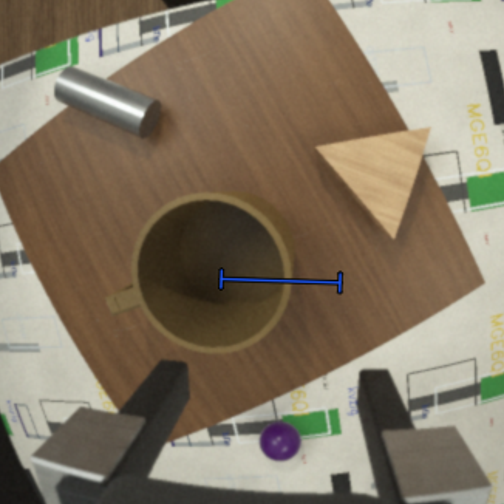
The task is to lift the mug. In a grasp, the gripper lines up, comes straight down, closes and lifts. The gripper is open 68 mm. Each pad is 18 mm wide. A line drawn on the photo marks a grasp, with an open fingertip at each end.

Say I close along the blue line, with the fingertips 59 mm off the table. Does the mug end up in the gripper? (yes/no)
yes
